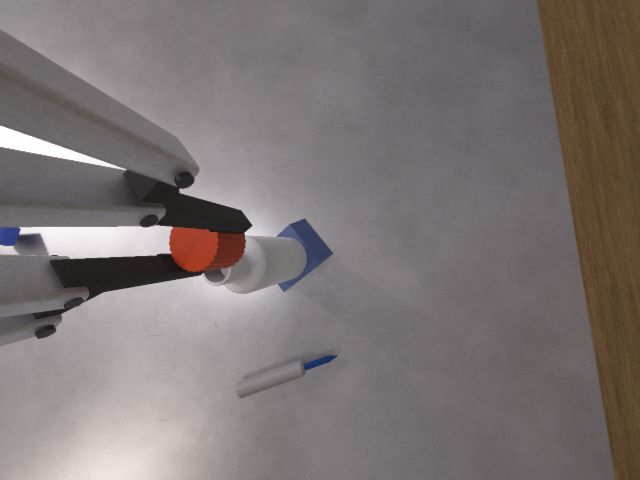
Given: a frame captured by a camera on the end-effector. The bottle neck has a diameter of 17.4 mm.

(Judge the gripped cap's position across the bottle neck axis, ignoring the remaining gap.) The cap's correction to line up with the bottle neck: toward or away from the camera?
Away
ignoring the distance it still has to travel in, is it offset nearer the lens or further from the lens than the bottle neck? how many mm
nearer the lens, 6.9 mm
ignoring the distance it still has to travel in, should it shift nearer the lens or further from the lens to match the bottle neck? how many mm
further from the lens, 6.9 mm
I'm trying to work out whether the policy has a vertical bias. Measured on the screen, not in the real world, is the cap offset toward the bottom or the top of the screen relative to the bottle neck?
Top
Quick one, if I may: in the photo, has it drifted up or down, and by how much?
Up, 12.0 mm
